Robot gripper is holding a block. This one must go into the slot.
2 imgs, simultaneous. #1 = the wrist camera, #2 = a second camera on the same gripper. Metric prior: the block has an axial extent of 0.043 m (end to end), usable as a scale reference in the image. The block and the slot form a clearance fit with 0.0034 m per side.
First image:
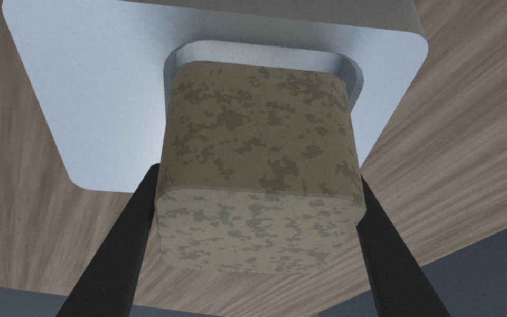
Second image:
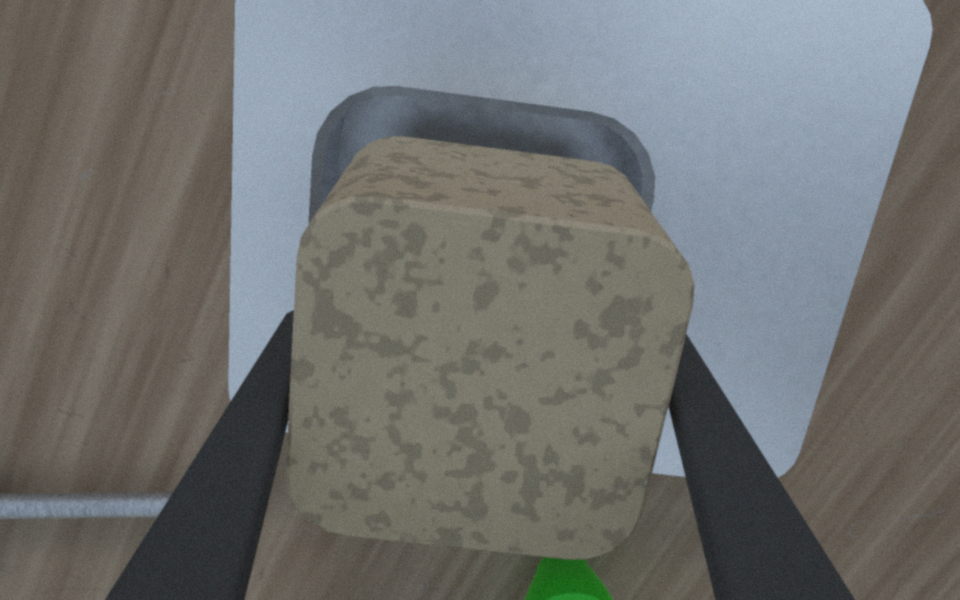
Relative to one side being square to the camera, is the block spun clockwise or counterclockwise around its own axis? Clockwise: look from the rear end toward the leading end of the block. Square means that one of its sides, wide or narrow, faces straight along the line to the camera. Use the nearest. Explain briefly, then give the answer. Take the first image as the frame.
Across its leading end, its midline runs from (175, 116) to (328, 129)
Square to the camera, that would run from (176, 123) to (330, 123)
So it's rolled about 7° clockwise
Answer: clockwise
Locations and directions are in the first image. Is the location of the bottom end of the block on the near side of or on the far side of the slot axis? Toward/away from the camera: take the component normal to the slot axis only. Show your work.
The first image: leading end at (253, 123), slot at (257, 116)
The second image: leading end at (480, 288), slot at (472, 266)
Let g be the gap along the axis, d the offset away from the first image's camera, and s the offset to the right in the first image
s ≈ -1.5 mm
In the first image it looks 2.3 mm out along the axis: 0.76 g + 0.65 d = 2.3
In the second image it looks 4.3 mm out along the axis: 0.33 g - 0.94 d + 0.03 s = 4.3
Solving: g = 5.4 mm, d = -2.7 mm
Answer: near side
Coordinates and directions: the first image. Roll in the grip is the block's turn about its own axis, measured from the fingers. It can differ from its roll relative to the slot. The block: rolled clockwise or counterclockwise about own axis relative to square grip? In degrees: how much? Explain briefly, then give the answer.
Across its leading end, its midline runs from (175, 116) to (328, 129)
Square in the fingers, that would run from (176, 123) to (330, 123)
So it's rolled about 7° clockwise
Answer: clockwise, 7°
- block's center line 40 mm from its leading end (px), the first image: (253, 228)
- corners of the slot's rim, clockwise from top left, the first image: (168, 40), (369, 60), (319, 169), (172, 158)
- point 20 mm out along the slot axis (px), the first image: (257, 162)
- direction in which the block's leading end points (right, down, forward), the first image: [0.00, -0.82, 0.57]
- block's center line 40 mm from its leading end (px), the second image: (480, 385)
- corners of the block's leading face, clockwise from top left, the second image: (352, 132), (644, 170), (591, 423), (333, 394)
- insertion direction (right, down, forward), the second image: [0.00, -0.37, 0.93]
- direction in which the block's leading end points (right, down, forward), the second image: [0.00, -0.37, 0.93]
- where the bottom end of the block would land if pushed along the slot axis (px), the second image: (480, 278)
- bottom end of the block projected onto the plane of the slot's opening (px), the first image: (253, 111)
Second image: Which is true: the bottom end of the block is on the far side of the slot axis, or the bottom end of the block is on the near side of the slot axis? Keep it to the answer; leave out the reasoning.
far side
